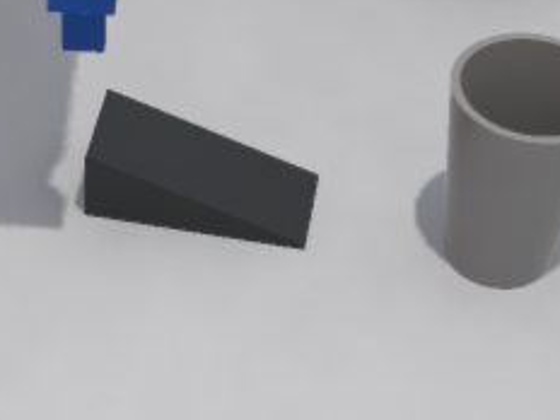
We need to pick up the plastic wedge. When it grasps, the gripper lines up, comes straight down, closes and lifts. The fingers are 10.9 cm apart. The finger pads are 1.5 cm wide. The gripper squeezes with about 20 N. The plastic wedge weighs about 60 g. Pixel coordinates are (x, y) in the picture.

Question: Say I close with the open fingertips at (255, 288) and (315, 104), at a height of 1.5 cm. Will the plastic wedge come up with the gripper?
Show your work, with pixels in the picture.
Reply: Way in: clear.
Between the pads: nothing. They close 0.6 cm short of it.
Answer: No
